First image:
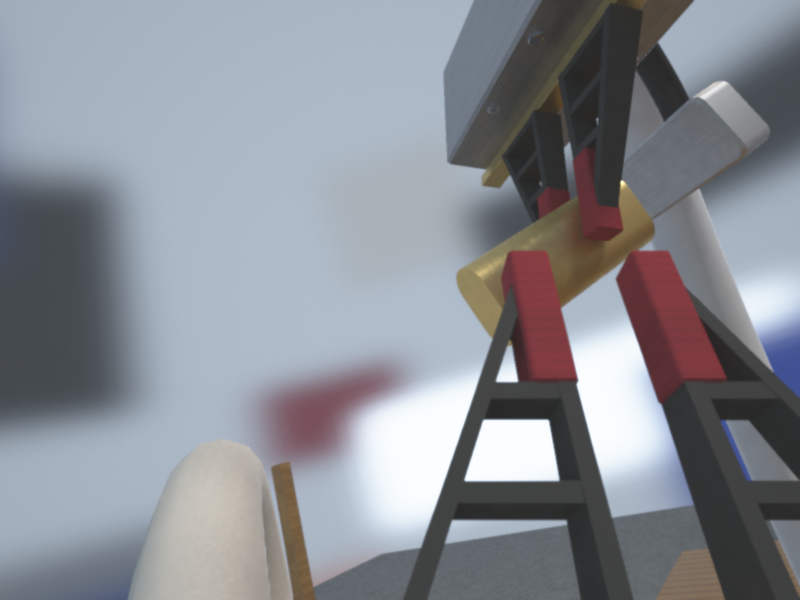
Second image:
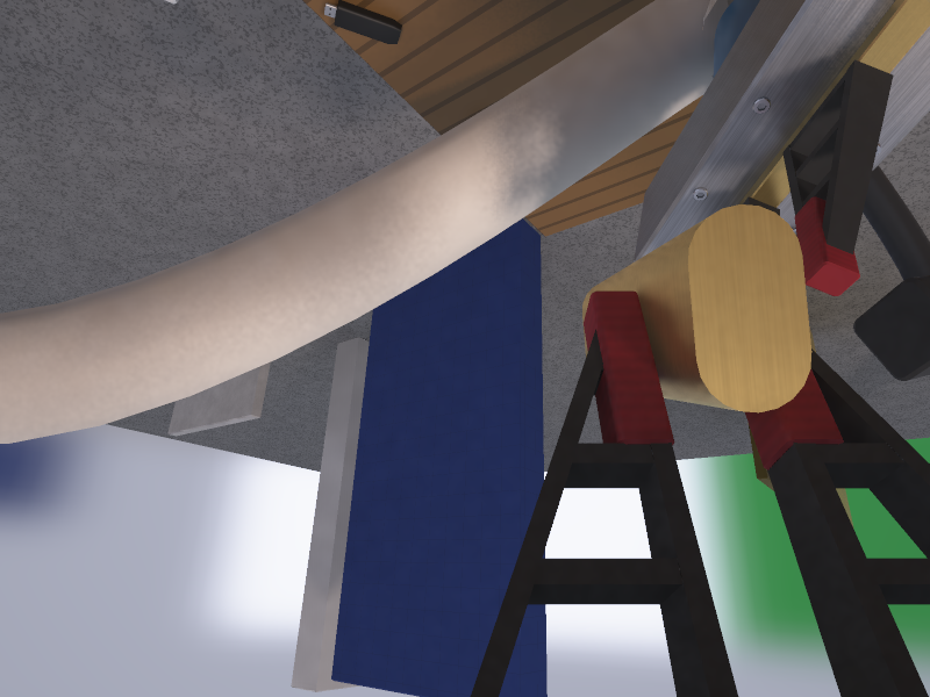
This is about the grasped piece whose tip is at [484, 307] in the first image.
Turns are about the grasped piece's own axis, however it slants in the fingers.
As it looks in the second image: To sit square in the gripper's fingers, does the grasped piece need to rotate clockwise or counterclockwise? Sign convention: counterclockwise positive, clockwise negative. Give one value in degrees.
-4
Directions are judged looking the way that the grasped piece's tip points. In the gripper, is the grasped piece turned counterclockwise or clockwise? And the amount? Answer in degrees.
Counterclockwise, 4°
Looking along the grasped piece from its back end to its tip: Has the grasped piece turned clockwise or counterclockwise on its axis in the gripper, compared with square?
Counterclockwise
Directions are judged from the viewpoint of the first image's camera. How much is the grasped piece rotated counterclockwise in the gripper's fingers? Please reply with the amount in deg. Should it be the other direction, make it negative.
-4
